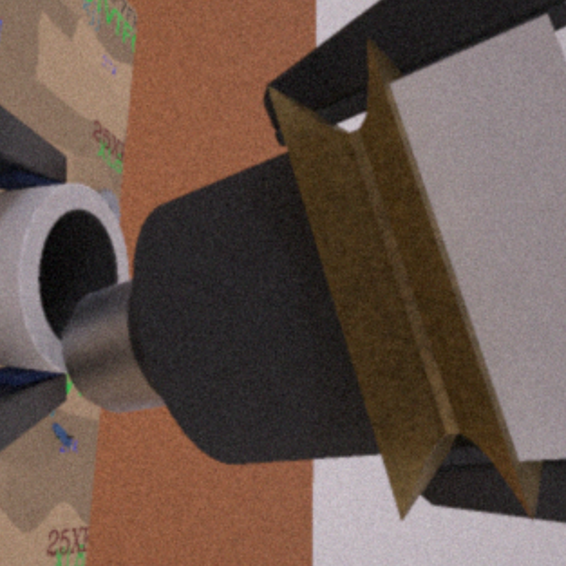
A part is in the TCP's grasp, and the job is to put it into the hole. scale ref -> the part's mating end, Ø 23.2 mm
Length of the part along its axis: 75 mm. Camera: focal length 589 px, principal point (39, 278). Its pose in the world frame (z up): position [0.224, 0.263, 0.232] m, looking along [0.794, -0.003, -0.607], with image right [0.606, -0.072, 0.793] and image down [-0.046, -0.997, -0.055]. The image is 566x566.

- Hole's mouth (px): (81, 278)
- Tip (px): (96, 354)
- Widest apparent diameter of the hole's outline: 133 px
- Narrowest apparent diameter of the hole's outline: 75 px
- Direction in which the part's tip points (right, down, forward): [-0.71, 0.27, 0.65]
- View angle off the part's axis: 52°
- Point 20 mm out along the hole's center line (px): (174, 278)
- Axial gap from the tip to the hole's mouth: 4.1 mm
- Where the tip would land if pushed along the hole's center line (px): (78, 352)
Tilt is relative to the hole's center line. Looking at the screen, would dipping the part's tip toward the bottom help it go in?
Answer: No
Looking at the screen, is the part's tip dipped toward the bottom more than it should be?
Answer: Yes
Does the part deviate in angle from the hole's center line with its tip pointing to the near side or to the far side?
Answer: Far side
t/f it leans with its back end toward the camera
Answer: true
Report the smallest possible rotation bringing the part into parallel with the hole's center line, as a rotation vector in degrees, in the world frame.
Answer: [16, 3, 1]
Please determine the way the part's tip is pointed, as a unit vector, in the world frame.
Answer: [0.08, -0.22, -0.97]
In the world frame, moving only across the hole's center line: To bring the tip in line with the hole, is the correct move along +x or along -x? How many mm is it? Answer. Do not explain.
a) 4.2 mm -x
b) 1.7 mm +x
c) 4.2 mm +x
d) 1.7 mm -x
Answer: b
